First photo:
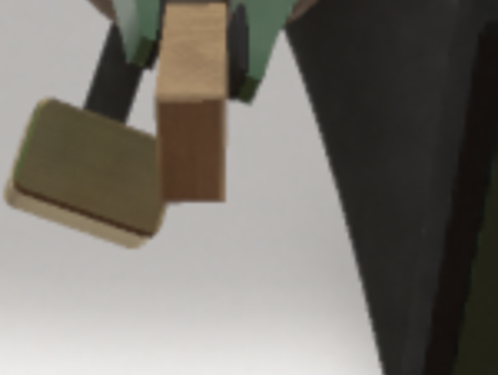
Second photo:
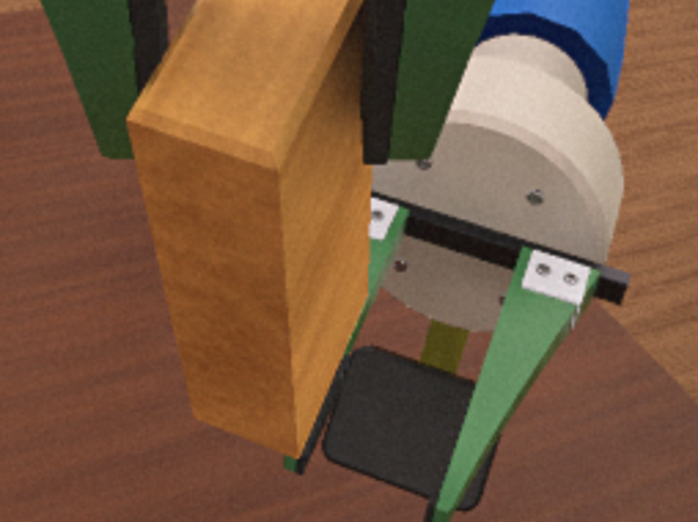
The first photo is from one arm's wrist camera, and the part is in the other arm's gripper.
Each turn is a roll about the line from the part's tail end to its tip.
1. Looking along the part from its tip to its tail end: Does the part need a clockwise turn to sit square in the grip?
Yes

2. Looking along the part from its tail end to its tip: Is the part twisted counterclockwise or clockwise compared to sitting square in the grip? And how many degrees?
Clockwise, 23 deg

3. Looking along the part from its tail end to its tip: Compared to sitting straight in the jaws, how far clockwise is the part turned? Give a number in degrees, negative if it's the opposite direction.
23
